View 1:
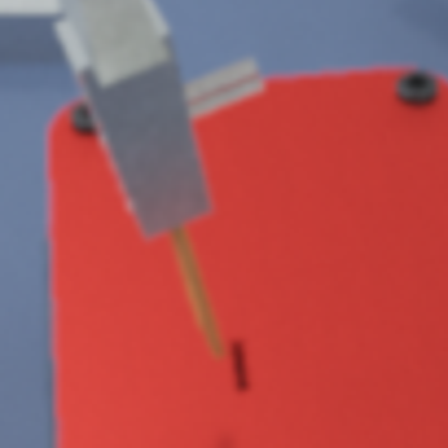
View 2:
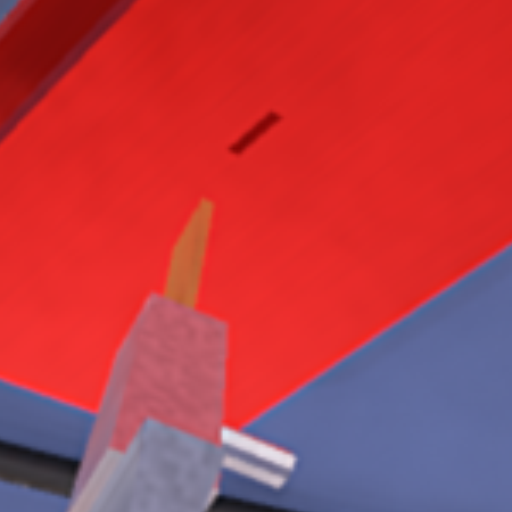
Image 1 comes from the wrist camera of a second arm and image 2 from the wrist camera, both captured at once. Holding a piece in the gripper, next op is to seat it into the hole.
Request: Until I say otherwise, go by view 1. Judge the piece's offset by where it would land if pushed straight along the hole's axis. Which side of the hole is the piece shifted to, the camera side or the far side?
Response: The camera side, 6 mm.
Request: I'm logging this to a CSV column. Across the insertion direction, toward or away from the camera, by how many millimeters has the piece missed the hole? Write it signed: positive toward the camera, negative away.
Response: 6
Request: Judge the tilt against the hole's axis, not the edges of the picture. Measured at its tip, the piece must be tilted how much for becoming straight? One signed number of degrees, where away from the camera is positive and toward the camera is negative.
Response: +8°
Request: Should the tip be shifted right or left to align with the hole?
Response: right
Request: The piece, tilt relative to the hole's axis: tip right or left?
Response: right
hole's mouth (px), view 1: (239, 365)
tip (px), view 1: (212, 339)
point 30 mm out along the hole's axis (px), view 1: (236, 145)
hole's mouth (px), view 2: (254, 133)
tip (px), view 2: (193, 225)
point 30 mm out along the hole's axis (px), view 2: (255, 393)
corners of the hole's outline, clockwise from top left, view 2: (226, 150), (270, 110), (283, 117), (238, 155)
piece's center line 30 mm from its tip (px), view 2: (151, 444)
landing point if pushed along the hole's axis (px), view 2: (195, 149)
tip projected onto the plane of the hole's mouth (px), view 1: (213, 407)
